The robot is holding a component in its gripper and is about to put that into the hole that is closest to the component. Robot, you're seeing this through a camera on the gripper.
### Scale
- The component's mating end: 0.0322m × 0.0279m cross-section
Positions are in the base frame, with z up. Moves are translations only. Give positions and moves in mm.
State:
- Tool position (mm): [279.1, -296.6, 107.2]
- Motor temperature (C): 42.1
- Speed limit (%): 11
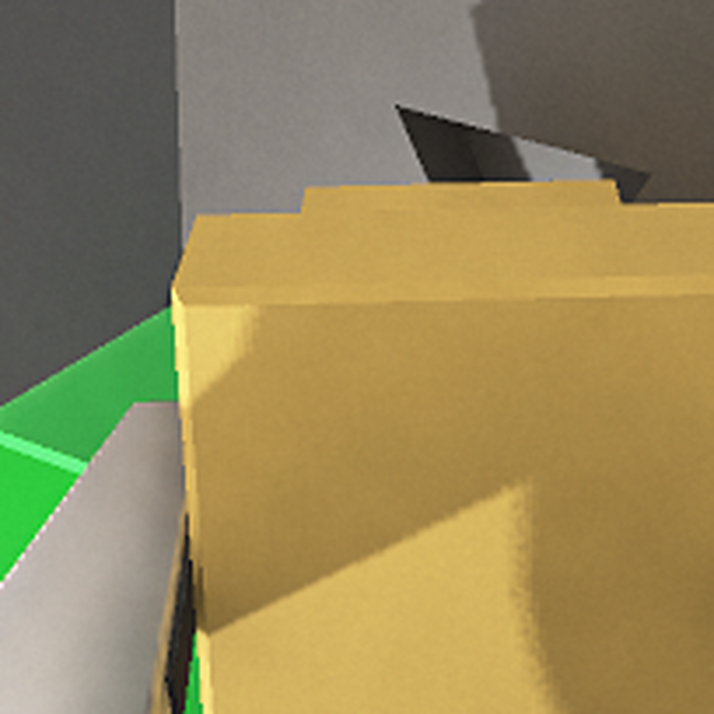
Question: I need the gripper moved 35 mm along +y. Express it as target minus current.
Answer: [0.0, 35.0, 0.0]
